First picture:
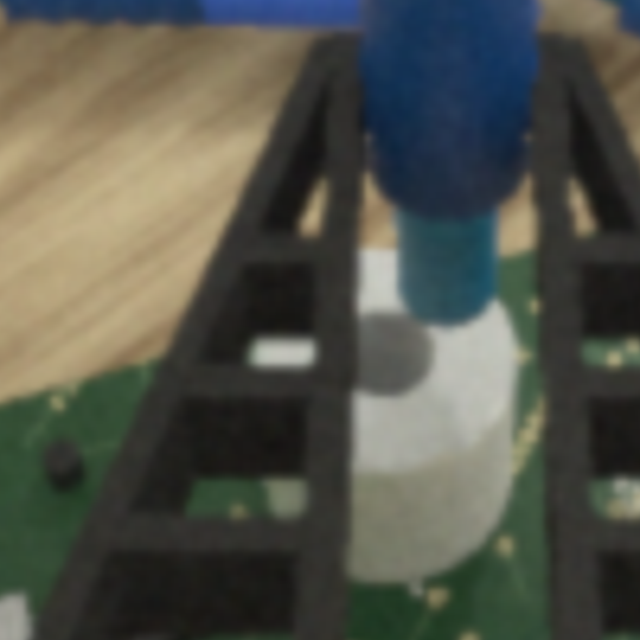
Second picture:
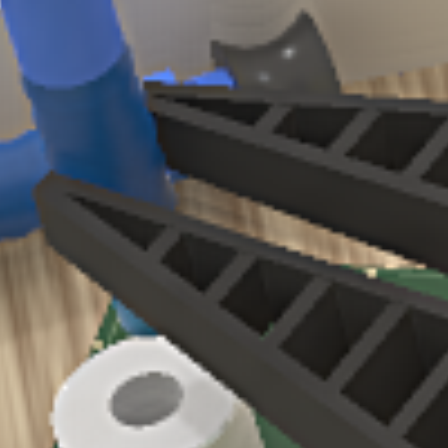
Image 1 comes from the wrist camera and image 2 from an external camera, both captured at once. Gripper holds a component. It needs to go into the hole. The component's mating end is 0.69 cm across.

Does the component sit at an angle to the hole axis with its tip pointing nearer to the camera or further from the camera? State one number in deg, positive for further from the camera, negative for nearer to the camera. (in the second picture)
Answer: -0.2

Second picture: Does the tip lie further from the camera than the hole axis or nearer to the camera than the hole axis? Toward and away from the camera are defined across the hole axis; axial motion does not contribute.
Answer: further

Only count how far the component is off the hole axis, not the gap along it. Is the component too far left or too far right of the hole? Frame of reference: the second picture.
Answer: right

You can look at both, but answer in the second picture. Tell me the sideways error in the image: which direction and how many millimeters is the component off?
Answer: Right, 3 mm
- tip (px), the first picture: (446, 288)
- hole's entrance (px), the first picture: (384, 352)
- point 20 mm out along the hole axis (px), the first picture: (377, 173)
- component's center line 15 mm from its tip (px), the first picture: (447, 146)
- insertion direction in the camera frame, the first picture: [0.00, 0.75, 0.66]
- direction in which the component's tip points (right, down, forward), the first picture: [-0.01, 0.75, 0.66]
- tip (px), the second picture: (154, 314)
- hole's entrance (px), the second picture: (146, 399)
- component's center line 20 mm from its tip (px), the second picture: (107, 164)
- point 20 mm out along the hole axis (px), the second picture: (98, 253)
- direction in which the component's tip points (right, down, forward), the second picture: [0.16, 0.72, 0.68]
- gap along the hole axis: 8 mm
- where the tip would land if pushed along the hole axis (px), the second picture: (172, 369)
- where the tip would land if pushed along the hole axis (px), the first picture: (446, 352)
